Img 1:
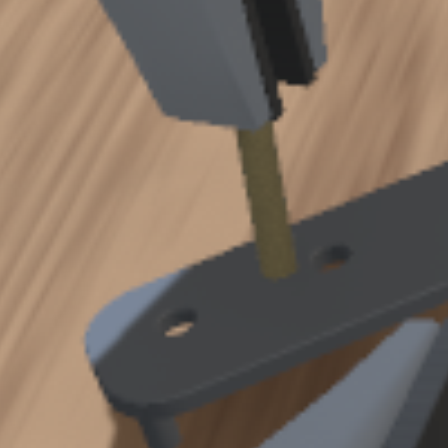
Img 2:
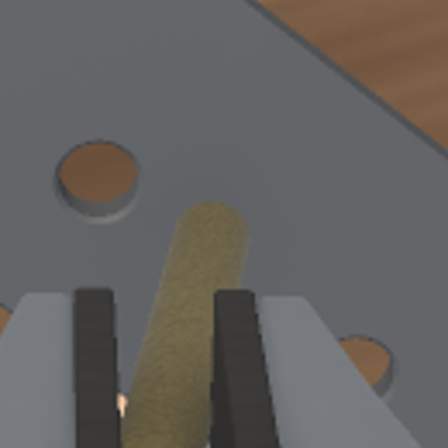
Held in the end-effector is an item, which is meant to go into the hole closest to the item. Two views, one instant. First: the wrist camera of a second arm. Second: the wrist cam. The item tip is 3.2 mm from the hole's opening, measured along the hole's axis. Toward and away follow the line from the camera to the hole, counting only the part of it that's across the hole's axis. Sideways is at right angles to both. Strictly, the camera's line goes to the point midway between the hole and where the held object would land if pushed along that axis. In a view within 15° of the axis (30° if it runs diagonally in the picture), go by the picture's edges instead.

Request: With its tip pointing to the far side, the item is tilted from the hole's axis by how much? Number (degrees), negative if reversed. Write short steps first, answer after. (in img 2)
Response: If it were straight, the item would be seen about 24° from end-on
It's seen about 23° from end-on
Its back end leans 24 - 23 = 1° to the near side, so its tip points to the far side
Final answer: +1

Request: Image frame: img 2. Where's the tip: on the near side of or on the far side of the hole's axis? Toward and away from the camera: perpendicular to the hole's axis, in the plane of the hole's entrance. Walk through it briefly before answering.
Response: Img 2: tip at (211, 236), hole at (98, 182)
Img 1: tip at (279, 269), hole at (329, 257)
Let g be the gap along the axis, d the offset away from img 2's camera, and s the offset to the right in img 2
s ≈ 7.7 mm
In img 2 it looks 4.2 mm out along the axis: 0.38 g + 0.92 d - 0.05 s = 4.2
In img 1 it looks 0.3 mm out along the axis: 0.83 g + 0.33 d - 0.46 s = 0.3
Solving: g = 3.2 mm, d = 3.7 mm
Final answer: far side

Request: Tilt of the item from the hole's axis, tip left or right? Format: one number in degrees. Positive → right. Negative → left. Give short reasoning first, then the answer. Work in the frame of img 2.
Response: Tip at (211, 236)
30 mm back along its center line: (164, 427)
If it were straight, that would be at (239, 435)
The difference has a component of 73.5 px left
At about 16.65 px/mm, that's 73.5 / 16.65 = 4.4 mm
Its back end leans asin(4.4 / 30) = 8° that way, so its tip points right
Final answer: +8
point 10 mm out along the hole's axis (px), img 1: (312, 201)
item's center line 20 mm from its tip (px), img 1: (256, 143)
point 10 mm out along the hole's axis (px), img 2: (100, 238)
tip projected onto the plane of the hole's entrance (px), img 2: (209, 219)
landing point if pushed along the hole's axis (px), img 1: (285, 287)
